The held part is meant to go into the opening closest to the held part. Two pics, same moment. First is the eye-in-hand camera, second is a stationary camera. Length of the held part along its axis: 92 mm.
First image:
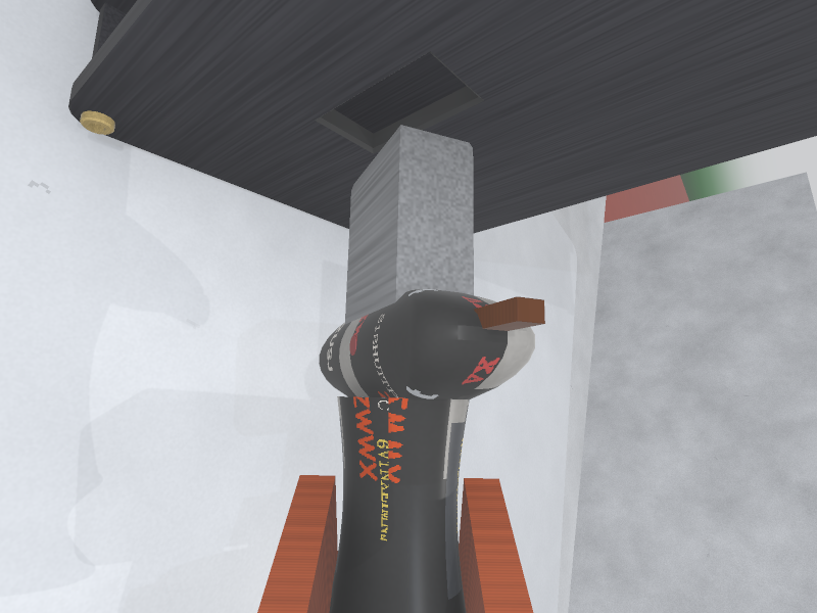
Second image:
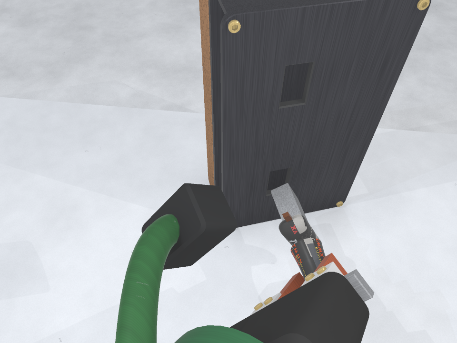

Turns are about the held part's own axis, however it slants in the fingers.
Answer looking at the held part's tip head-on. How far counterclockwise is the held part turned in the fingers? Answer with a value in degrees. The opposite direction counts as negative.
+23.2

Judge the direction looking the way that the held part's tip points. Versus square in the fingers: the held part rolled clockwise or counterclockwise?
Clockwise
